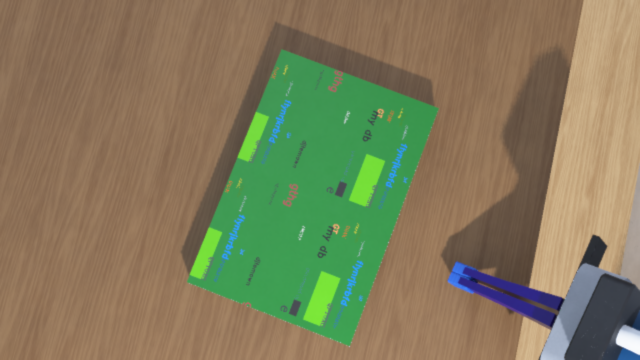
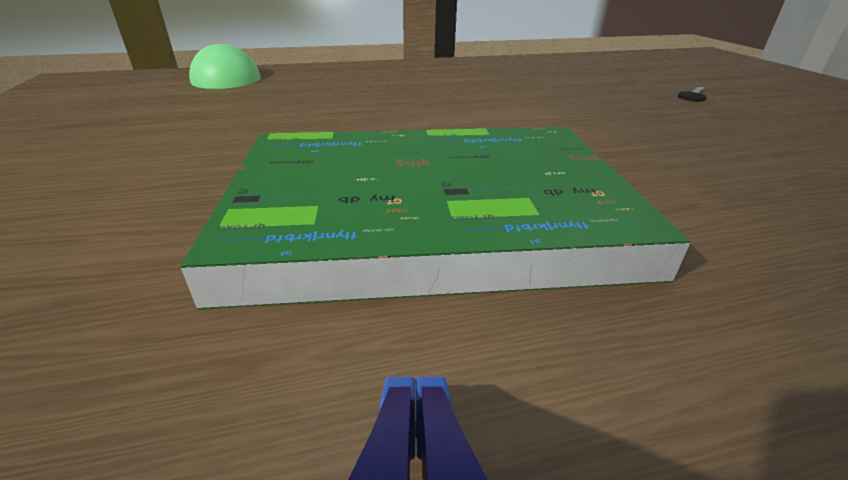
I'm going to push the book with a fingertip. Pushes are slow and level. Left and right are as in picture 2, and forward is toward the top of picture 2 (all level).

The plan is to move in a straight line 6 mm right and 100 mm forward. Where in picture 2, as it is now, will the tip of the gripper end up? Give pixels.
(430, 225)

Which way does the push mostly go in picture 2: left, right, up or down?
up

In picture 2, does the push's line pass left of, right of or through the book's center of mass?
Through it

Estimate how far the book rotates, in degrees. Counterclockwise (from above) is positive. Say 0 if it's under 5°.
0

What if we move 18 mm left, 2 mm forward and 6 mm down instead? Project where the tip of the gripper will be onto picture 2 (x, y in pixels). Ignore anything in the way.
(357, 408)

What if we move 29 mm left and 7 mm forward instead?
(323, 382)

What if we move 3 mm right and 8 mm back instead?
(425, 428)
